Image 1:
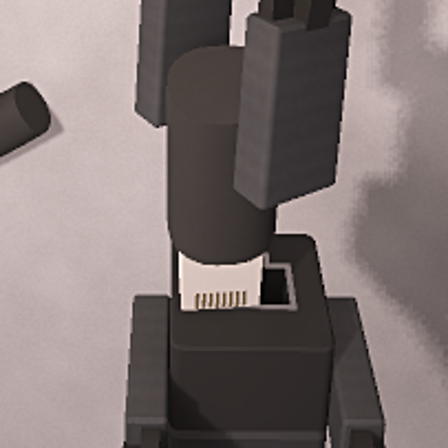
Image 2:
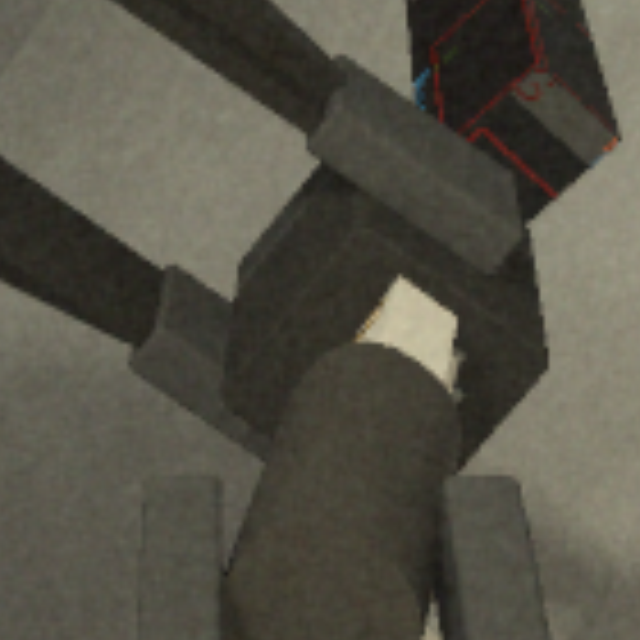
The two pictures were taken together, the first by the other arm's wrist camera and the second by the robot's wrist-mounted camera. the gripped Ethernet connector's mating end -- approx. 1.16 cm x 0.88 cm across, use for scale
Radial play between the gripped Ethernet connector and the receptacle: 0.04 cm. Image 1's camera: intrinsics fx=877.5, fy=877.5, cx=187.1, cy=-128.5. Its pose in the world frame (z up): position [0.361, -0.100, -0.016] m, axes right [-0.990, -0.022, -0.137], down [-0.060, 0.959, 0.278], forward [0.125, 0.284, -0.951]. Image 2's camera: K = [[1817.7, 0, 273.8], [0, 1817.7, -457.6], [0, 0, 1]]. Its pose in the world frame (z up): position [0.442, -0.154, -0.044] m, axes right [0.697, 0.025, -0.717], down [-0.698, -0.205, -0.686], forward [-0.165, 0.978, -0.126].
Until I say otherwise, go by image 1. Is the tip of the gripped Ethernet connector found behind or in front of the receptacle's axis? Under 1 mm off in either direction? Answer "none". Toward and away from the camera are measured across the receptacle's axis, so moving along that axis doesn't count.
in front

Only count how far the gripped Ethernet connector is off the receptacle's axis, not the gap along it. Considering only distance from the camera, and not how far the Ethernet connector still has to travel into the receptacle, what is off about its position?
It is too close to the camera

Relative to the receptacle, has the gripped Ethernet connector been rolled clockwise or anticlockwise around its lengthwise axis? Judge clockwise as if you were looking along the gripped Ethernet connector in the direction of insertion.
anticlockwise

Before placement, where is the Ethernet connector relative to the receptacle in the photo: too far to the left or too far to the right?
It's too far to the left.

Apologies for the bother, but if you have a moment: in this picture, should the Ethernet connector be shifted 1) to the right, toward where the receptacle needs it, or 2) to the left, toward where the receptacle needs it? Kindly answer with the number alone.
1

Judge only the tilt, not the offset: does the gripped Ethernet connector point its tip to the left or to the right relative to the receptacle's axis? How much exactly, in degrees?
0°

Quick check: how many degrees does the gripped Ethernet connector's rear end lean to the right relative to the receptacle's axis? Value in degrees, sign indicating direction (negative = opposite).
0

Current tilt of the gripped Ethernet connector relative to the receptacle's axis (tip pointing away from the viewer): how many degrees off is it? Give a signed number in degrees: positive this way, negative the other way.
+11

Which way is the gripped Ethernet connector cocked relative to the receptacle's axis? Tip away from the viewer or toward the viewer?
away
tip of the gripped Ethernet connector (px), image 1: (218, 289)
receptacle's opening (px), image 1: (247, 285)
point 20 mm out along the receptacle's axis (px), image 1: (253, 178)
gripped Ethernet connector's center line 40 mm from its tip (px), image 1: (226, 94)
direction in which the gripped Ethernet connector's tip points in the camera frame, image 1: [-0.01, 0.87, 0.50]
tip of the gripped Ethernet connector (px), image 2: (395, 342)
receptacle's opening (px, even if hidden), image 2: (383, 381)
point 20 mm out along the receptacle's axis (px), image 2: (383, 528)
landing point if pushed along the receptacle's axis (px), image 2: (395, 334)
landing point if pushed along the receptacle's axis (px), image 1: (217, 296)

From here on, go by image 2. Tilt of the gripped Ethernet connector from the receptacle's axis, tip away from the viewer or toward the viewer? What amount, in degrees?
away, 7°

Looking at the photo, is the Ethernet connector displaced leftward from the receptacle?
No

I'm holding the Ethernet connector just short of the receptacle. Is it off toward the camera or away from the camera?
It's off toward the camera.
